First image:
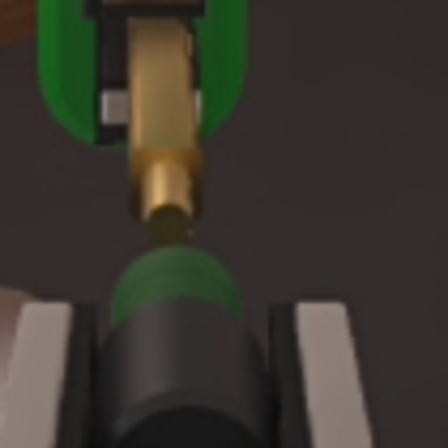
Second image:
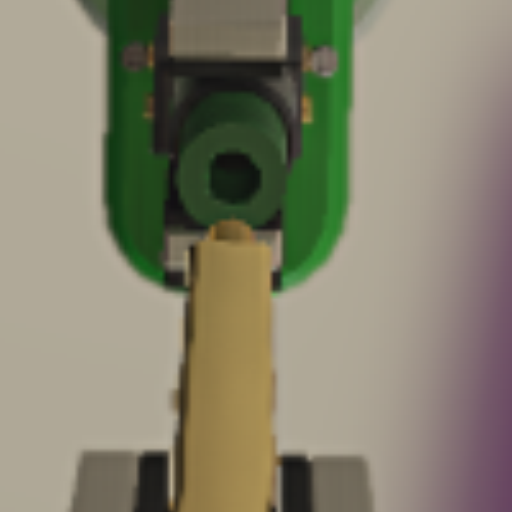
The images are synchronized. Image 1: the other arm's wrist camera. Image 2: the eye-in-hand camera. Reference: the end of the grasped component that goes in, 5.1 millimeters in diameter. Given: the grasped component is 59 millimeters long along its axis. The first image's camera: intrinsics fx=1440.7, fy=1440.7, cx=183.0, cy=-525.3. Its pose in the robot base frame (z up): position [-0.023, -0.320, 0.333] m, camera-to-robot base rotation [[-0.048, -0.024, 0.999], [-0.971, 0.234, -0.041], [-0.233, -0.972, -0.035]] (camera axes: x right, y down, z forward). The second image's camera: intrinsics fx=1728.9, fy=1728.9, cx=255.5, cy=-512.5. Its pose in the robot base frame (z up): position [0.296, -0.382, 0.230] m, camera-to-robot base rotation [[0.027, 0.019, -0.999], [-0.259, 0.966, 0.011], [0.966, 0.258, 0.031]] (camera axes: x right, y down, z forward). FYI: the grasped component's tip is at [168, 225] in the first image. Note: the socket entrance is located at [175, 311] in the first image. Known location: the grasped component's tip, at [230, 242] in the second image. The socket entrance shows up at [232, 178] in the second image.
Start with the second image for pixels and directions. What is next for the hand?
It's lined up and straight, so guide it straight in.
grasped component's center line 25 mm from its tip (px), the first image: [162, 118]
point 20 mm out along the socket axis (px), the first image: [168, 202]
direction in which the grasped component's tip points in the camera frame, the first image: [0.04, 0.00, -1.00]
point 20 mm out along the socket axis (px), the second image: [230, 263]
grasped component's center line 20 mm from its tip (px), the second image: [227, 344]
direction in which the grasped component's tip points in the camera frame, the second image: [0.00, -0.01, 1.00]
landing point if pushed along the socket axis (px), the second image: [232, 180]
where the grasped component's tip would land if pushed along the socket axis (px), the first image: [173, 311]
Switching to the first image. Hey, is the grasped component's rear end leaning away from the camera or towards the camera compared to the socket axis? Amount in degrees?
0 degrees
